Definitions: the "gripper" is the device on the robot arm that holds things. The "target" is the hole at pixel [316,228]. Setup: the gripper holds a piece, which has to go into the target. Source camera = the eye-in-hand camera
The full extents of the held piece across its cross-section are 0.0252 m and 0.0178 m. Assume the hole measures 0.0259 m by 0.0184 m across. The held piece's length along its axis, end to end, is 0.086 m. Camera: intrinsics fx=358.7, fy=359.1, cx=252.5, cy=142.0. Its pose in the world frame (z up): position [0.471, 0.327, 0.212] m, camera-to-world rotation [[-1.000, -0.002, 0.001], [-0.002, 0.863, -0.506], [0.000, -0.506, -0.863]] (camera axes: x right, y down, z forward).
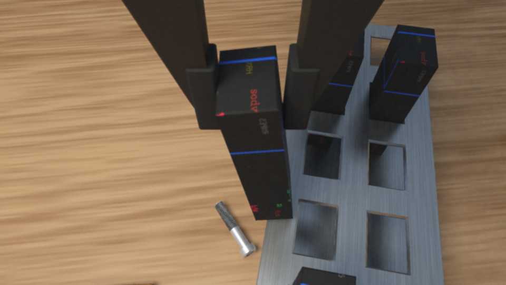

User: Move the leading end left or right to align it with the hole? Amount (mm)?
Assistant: 24.1 mm right
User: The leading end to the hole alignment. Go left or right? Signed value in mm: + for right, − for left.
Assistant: 24.1
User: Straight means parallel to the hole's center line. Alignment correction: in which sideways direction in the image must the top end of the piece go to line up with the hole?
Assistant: Right
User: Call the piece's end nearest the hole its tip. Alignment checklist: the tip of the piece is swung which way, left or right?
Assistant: right
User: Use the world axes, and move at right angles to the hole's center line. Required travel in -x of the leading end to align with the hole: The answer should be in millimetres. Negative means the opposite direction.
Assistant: 20.1
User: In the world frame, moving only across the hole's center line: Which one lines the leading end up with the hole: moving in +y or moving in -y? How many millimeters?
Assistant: 15.8 mm +y
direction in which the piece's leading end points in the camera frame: [0.14, 0.52, 0.84]
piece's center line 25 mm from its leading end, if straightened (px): (276, 173)
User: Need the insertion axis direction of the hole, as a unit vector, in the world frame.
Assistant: [0.00, 0.00, -1.00]
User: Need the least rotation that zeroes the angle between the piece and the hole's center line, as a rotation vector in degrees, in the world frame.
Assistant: [-2, -8, 0]
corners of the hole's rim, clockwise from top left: (300, 200), (337, 206), (333, 259), (293, 252)
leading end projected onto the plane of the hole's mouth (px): (273, 197)
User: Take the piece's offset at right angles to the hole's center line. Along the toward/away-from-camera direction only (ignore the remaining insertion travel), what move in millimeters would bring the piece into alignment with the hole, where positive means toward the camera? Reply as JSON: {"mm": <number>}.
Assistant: {"mm": 8.5}
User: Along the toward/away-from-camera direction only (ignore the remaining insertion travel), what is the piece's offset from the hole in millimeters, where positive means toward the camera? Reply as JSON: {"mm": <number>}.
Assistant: {"mm": -8.5}
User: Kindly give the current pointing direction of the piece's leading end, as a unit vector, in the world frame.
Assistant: [-0.14, 0.03, -0.99]
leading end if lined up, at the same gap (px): (317, 226)
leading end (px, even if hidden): (273, 195)
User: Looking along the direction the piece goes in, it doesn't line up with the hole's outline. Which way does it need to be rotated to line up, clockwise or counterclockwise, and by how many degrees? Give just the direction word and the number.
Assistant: clockwise 10.3
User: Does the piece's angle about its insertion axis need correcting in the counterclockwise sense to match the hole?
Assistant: No.
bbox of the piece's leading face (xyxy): [256, 172, 291, 219]
